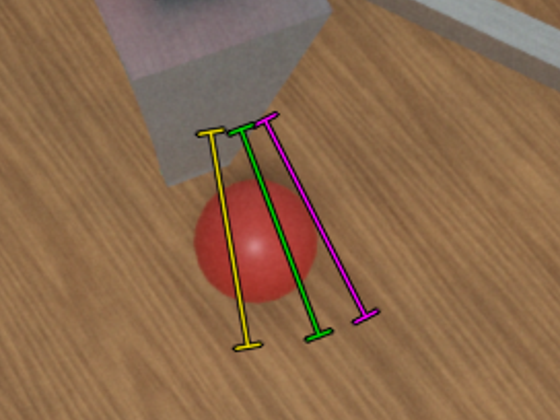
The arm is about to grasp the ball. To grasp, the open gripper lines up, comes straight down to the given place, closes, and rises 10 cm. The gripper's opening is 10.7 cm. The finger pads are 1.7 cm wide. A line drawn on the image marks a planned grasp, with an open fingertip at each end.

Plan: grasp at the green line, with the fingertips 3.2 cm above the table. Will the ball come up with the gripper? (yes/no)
yes
